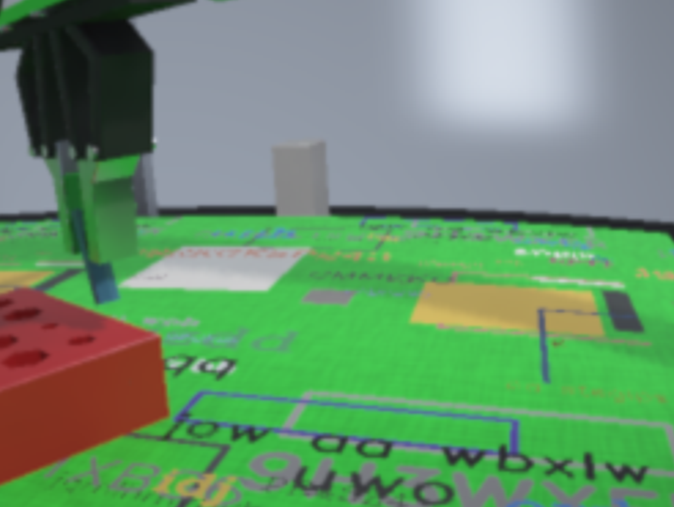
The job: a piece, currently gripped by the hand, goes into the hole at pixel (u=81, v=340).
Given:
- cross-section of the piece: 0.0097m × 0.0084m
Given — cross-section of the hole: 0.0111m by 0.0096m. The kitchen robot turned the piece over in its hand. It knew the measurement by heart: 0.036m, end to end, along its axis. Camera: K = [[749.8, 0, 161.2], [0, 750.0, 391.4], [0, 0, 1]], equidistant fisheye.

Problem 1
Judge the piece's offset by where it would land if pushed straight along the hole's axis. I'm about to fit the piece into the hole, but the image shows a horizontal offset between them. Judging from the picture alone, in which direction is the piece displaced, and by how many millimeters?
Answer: Right, 11.8 mm.

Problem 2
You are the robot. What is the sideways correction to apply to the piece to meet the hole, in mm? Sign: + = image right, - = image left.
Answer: -11.8 mm

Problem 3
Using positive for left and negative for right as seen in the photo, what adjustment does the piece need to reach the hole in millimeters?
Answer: +11.8 mm

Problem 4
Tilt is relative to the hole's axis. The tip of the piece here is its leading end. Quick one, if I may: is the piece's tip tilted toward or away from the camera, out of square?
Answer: Toward

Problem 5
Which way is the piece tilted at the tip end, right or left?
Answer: Right
